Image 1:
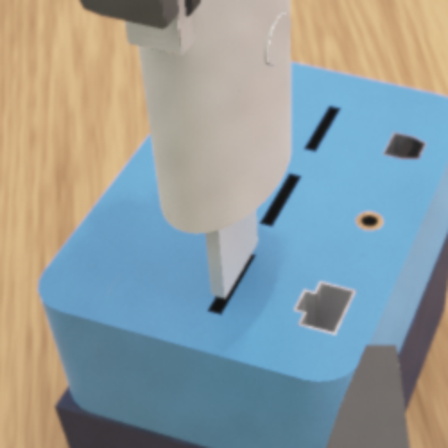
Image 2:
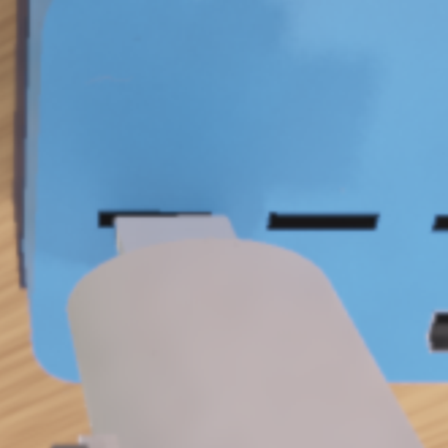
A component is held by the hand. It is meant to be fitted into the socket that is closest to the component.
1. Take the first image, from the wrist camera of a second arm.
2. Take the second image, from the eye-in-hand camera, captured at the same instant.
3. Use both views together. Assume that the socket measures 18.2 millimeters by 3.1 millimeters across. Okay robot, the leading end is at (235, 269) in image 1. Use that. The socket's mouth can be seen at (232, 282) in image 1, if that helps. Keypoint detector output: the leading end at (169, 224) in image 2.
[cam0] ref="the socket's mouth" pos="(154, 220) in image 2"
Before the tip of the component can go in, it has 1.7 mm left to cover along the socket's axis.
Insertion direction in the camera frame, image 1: [-0.03, 0.62, 0.78]

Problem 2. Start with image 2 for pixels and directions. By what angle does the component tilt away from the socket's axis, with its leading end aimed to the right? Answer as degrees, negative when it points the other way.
-2

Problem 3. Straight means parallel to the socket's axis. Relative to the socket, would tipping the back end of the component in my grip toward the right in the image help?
No

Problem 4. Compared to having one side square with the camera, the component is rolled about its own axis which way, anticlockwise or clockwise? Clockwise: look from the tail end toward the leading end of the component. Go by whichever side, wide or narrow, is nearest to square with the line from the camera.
Clockwise

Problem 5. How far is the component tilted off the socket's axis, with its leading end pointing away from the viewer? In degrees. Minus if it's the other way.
-1
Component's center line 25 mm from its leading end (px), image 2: (200, 305)
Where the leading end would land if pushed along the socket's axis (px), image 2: (168, 219)
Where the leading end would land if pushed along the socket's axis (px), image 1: (235, 275)
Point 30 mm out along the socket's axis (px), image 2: (183, 318)
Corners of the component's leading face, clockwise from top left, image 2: (116, 217), (223, 215), (221, 231), (115, 233)
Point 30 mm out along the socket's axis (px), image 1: (220, 161)

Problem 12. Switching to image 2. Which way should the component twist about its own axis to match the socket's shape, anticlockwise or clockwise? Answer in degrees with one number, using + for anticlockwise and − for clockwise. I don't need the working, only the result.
-1
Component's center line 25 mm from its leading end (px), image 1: (228, 166)
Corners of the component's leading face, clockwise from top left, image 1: (244, 241), (256, 244), (225, 298), (212, 295)
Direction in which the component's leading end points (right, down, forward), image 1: [-0.04, 0.65, 0.76]

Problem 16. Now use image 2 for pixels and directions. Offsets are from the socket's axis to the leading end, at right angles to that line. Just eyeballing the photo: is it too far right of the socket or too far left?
It's too far right.

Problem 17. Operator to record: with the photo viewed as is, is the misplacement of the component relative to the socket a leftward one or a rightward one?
Rightward

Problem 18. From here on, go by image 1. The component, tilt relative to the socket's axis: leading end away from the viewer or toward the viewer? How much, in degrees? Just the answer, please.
Toward, 2 degrees

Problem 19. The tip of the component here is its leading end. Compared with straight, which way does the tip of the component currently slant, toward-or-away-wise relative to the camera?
Toward the camera
